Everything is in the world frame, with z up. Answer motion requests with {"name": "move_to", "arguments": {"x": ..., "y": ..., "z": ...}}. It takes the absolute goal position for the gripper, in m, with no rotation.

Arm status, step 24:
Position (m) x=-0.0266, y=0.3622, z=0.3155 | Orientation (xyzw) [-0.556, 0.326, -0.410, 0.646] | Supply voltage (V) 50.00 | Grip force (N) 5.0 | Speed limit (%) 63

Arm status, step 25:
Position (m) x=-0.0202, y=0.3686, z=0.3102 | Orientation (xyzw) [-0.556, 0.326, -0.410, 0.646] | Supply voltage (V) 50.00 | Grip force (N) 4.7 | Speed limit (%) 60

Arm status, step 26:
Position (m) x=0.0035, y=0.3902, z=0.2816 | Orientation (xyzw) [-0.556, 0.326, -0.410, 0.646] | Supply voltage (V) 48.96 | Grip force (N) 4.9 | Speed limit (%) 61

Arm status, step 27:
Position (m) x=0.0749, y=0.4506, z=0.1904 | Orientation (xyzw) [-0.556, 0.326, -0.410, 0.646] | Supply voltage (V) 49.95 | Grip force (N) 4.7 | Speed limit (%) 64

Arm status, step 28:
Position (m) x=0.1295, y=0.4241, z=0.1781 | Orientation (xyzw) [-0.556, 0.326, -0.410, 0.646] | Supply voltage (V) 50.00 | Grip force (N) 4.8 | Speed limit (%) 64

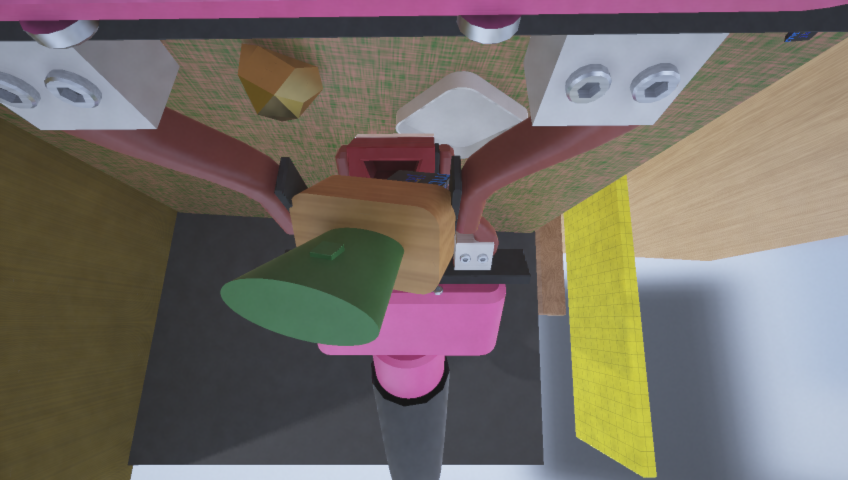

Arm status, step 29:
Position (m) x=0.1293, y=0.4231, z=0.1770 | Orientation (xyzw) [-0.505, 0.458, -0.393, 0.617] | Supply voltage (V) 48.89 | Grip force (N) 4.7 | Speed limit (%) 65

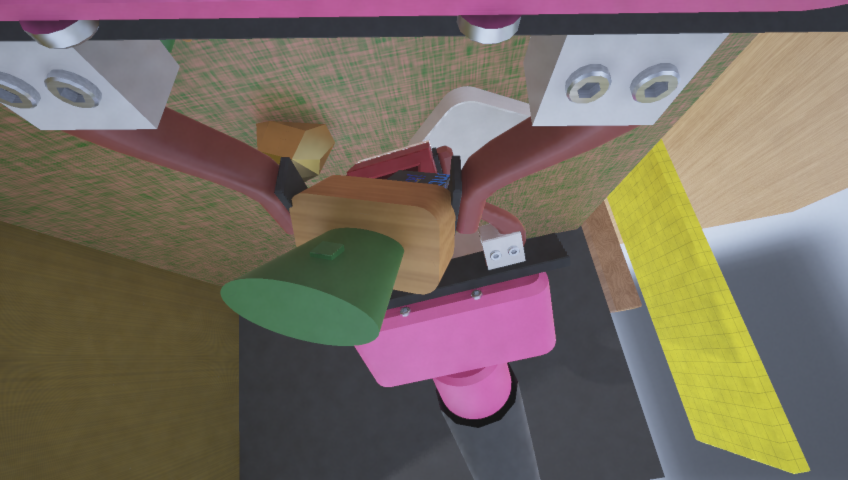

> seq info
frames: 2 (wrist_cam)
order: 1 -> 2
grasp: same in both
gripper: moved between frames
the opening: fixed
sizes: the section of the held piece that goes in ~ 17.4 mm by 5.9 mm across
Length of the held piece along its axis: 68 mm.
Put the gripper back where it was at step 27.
{"name": "move_to", "arguments": {"x": 0.0749, "y": 0.4506, "z": 0.1904}}

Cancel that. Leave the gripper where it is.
{"name": "move_to", "arguments": {"x": 0.1293, "y": 0.4231, "z": 0.1770}}
